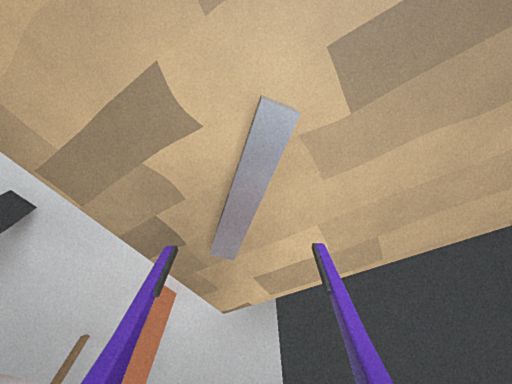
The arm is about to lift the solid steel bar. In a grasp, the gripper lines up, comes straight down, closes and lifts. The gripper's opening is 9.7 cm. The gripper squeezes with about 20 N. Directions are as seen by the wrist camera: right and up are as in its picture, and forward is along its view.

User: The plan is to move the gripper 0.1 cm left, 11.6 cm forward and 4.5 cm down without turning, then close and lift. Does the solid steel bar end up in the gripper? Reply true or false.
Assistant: false

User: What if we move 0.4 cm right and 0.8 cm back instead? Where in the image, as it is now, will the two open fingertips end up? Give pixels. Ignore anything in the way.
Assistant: (178, 251) and (320, 248)

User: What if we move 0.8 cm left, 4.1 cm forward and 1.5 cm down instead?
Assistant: (187, 251) and (290, 249)

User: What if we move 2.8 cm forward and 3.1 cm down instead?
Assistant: (191, 273) and (302, 271)

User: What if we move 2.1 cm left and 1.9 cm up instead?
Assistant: (149, 221) and (283, 219)

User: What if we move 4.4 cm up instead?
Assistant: (177, 187) and (311, 185)

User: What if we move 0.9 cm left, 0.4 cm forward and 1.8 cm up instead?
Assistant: (168, 221) and (298, 218)

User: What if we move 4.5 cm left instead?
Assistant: (116, 247) and (249, 245)

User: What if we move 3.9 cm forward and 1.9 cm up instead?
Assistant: (194, 214) and (299, 213)
